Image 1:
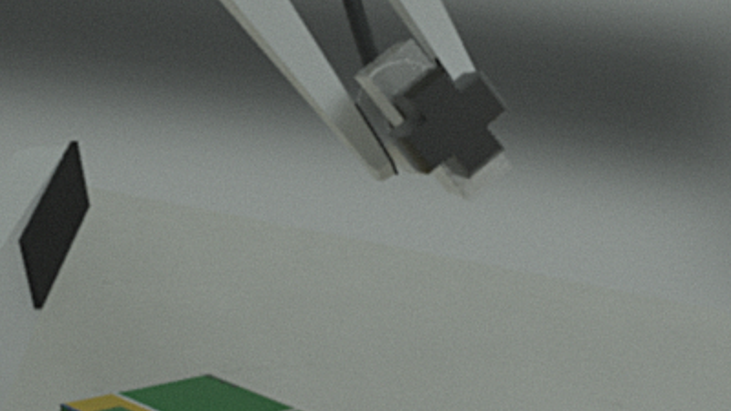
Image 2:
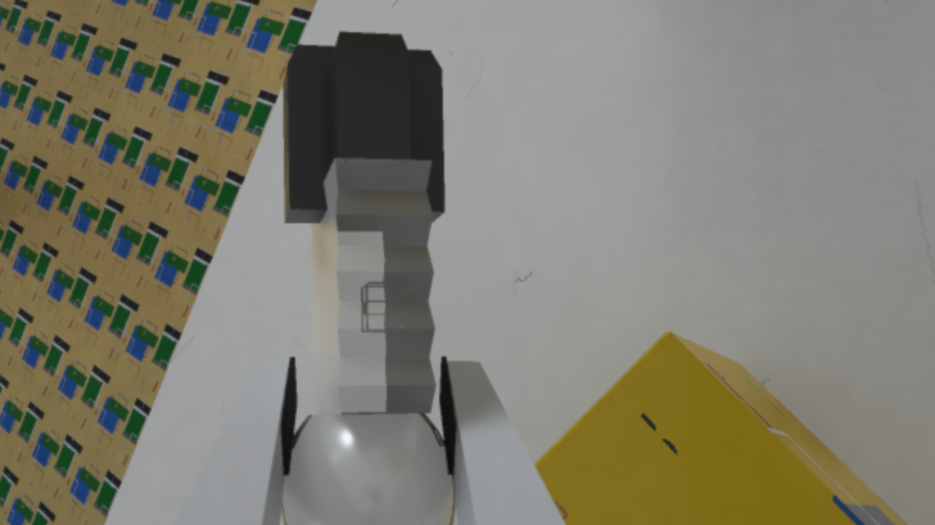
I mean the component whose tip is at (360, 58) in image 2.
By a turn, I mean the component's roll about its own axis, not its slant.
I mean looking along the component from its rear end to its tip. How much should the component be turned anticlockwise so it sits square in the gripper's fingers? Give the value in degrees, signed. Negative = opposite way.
+9
